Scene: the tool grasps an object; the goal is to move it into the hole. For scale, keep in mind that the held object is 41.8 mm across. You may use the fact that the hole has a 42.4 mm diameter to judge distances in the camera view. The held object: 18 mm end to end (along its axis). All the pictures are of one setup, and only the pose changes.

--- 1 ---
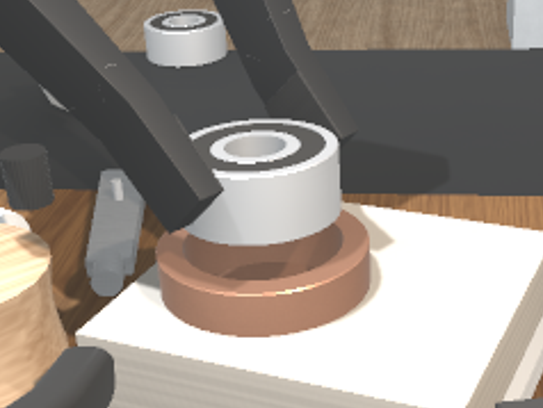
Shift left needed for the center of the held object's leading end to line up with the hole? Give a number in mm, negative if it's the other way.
0.0
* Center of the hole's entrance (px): (262, 241)
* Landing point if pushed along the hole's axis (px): (262, 241)
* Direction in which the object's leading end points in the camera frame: [0.05, 0.88, 0.47]

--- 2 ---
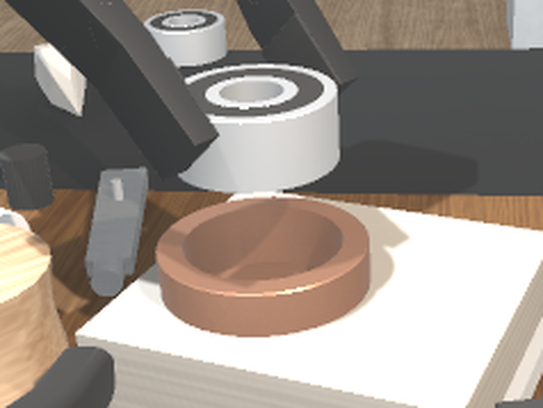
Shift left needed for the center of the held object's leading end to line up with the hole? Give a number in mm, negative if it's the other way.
0.0
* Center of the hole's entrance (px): (262, 241)
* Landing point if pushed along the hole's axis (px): (262, 241)
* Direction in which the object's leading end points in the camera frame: [0.03, 0.86, 0.50]

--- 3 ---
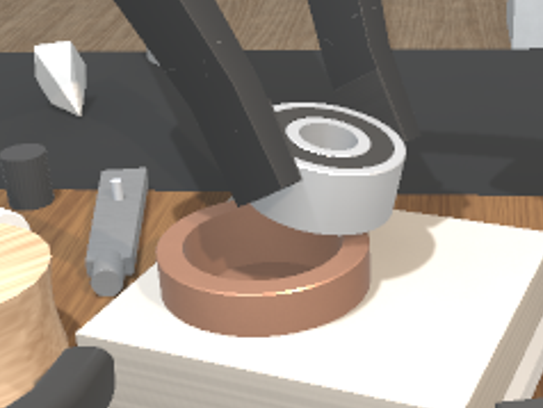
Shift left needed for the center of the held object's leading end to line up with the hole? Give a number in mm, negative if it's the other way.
15.3
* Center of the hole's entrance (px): (262, 241)
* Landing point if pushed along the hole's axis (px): (318, 213)
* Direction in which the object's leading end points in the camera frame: [-0.17, 0.82, 0.54]

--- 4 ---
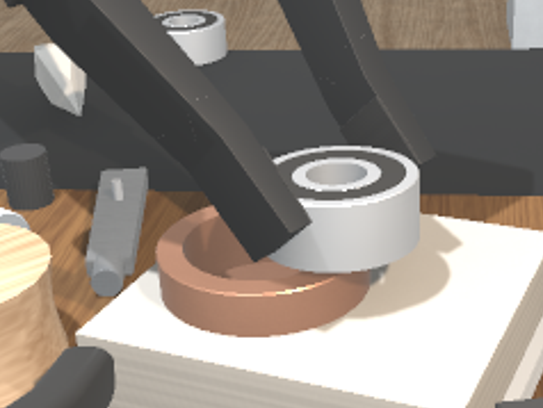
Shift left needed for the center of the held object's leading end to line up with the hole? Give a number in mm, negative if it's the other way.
20.1
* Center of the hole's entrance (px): (262, 241)
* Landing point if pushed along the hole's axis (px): (339, 241)
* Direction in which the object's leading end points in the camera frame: [0.05, 0.89, 0.46]

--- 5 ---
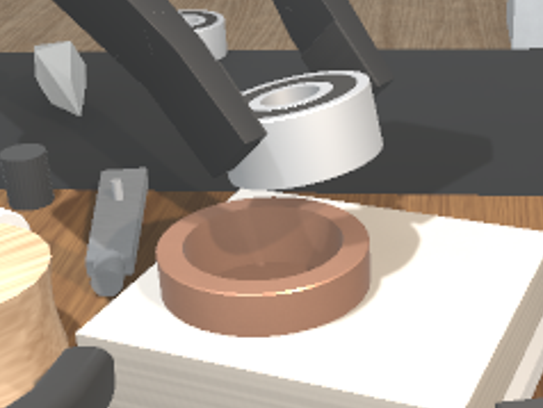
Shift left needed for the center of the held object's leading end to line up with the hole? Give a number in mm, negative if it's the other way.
12.6
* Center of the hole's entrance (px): (262, 241)
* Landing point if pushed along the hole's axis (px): (308, 217)
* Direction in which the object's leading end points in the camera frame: [0.21, 0.89, 0.41]

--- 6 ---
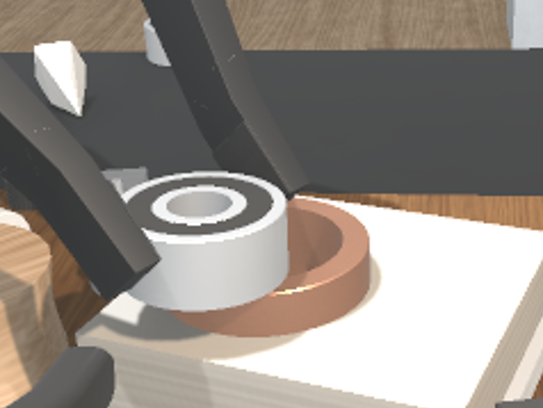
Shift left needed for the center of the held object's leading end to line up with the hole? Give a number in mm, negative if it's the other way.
-15.5
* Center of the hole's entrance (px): (262, 241)
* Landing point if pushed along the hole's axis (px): (205, 276)
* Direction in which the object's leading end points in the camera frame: [0.01, 0.88, 0.48]

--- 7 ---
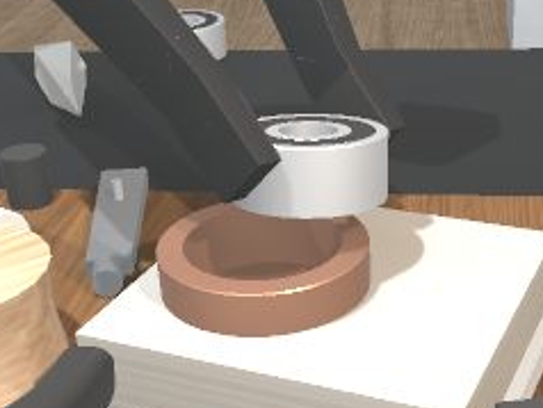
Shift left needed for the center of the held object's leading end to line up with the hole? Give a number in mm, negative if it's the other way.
13.0
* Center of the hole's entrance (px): (262, 241)
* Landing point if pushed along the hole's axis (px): (310, 222)
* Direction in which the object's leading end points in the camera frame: [0.00, 0.93, 0.36]

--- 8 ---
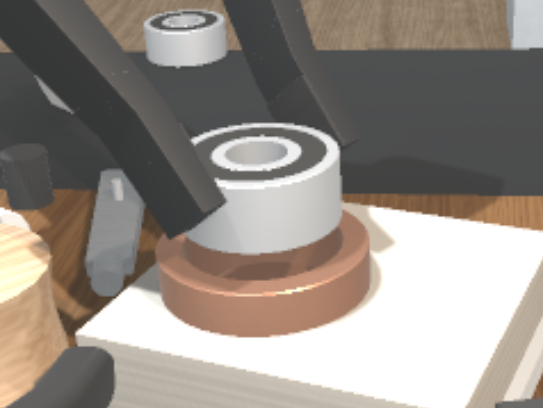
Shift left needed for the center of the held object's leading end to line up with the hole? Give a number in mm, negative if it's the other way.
0.1
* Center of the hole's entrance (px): (262, 241)
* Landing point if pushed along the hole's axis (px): (263, 241)
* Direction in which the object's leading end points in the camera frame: [0.04, 0.87, 0.50]
